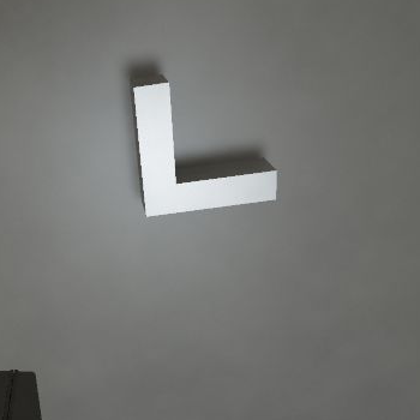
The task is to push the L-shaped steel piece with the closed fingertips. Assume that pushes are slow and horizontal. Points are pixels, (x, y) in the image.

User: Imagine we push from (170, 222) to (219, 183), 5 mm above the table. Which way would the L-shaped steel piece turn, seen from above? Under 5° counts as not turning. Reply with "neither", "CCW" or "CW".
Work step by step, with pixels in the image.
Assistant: In the image, it goes mostly right.
The center of mass is at (183, 163).
The push's line passes below the center of mass.
Pushing right, below the center of mass, turns it counterclockwise.
Answer: CCW
